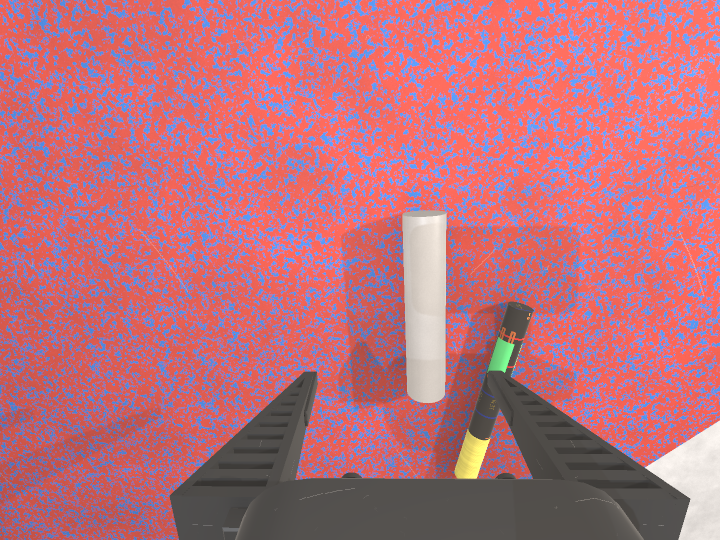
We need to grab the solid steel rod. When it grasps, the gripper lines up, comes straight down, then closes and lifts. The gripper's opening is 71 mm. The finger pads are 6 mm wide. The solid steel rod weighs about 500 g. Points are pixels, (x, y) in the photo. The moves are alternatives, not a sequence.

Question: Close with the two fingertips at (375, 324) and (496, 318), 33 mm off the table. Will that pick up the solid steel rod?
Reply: No

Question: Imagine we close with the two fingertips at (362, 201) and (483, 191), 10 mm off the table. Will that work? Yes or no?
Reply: No

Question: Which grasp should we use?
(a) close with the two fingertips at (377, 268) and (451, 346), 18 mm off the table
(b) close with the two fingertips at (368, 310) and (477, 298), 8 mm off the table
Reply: (b)

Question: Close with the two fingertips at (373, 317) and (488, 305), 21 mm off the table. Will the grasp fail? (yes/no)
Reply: yes

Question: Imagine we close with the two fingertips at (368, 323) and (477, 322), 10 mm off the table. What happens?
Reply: It's held firmly, and lifts cleanly.

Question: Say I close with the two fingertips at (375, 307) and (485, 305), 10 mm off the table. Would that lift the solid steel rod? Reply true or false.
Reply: true

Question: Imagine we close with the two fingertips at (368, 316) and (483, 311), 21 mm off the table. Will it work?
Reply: No.

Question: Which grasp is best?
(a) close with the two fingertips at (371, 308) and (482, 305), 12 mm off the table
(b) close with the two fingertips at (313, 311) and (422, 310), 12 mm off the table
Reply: (a)

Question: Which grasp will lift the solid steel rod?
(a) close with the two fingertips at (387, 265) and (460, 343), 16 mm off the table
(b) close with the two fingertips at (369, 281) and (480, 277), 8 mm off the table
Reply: (b)
